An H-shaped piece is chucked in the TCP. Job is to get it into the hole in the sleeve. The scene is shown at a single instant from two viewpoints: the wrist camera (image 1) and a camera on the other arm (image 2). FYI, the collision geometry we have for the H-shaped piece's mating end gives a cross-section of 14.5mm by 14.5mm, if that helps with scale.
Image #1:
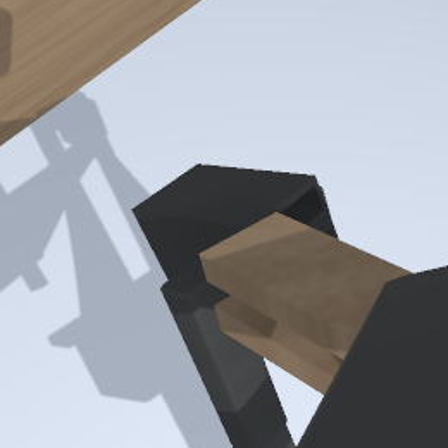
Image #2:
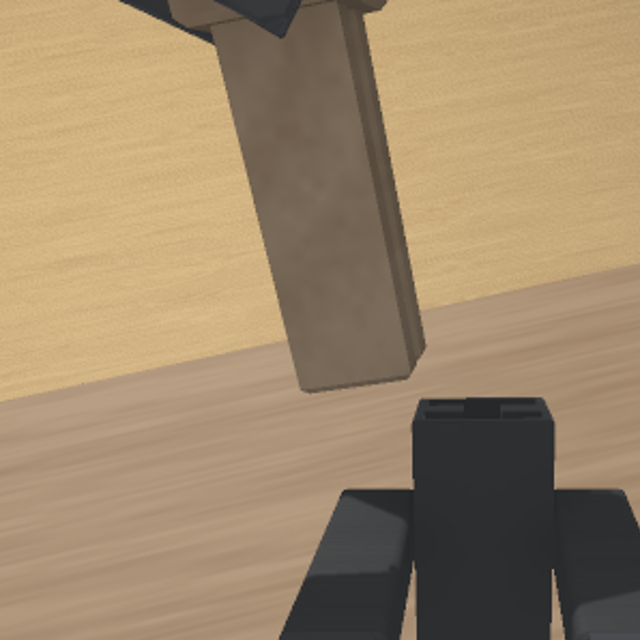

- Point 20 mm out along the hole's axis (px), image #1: [391, 256]
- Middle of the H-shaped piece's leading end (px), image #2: [367, 373]
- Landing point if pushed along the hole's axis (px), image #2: [368, 401]

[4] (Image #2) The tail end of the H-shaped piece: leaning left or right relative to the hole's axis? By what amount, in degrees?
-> Left, 10°
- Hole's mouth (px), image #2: [482, 408]

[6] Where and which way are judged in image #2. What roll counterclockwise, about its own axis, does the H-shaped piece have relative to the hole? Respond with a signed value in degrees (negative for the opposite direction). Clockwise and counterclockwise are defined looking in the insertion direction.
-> -6
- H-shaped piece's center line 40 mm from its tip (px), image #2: [295, 41]

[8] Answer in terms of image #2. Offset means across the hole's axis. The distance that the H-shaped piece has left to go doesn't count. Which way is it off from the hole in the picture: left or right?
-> Left

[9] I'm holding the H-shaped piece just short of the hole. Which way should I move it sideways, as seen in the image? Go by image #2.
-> Right.
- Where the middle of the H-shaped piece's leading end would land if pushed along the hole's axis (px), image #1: [230, 266]

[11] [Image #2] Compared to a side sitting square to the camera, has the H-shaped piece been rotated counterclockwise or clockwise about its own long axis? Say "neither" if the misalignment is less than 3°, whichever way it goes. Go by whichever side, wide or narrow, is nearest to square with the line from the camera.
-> Clockwise
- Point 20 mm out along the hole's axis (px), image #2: [482, 245]
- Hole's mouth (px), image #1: [302, 241]
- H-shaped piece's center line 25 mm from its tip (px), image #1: [354, 326]
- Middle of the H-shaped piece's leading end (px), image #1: [246, 269]

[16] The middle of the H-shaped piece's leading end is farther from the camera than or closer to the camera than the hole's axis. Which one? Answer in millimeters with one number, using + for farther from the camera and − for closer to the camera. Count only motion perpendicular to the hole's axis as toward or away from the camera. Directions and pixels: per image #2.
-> 6.5

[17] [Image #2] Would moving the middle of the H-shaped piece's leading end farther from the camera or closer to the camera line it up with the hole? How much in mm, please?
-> Closer, 6.5 mm

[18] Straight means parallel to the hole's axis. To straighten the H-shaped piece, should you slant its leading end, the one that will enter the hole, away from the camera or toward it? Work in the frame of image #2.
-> toward

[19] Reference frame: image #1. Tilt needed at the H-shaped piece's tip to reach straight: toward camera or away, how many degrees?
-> Toward, 2°

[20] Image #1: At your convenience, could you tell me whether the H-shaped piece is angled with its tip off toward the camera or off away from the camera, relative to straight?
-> Away

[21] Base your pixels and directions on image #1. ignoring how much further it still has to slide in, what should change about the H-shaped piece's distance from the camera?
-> make it farther

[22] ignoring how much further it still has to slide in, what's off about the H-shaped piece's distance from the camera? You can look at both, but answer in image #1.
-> it's too close
